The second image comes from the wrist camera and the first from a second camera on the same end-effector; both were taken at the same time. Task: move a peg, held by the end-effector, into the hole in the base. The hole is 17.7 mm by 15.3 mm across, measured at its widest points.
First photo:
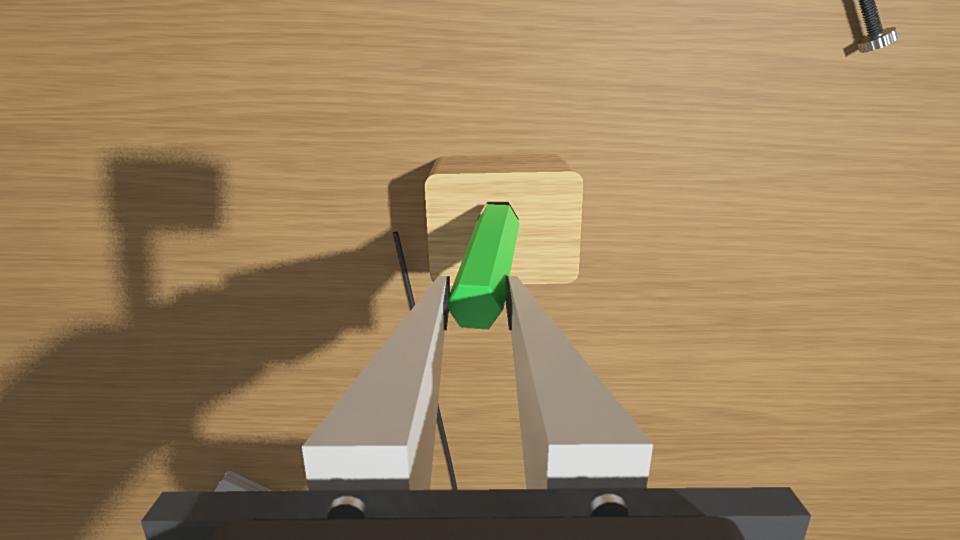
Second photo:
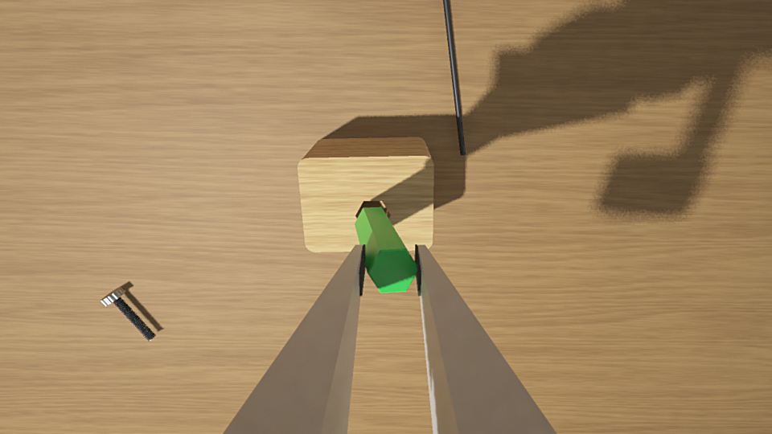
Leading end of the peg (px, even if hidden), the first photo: (498, 221)
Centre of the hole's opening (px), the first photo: (497, 219)
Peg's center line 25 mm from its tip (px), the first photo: (490, 249)
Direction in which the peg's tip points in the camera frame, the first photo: [0.14, -0.46, 0.88]
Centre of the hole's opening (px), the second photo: (373, 215)
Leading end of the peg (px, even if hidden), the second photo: (372, 222)
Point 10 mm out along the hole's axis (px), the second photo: (372, 223)
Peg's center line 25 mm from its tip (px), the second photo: (378, 237)
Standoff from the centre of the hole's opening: 7.1 mm
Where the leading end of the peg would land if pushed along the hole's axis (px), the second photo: (373, 217)
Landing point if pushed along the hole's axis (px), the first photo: (497, 217)
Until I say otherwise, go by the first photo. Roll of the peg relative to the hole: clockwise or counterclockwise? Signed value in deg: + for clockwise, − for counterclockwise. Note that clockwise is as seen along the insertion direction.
1
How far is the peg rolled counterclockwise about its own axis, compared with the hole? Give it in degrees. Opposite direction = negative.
-1
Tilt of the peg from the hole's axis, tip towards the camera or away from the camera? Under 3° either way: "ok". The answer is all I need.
Towards
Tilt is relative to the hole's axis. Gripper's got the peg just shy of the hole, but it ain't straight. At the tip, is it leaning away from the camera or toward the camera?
Toward
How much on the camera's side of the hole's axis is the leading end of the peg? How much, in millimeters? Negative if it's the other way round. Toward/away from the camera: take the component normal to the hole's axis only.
0.9
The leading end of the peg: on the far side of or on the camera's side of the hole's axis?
Camera's side
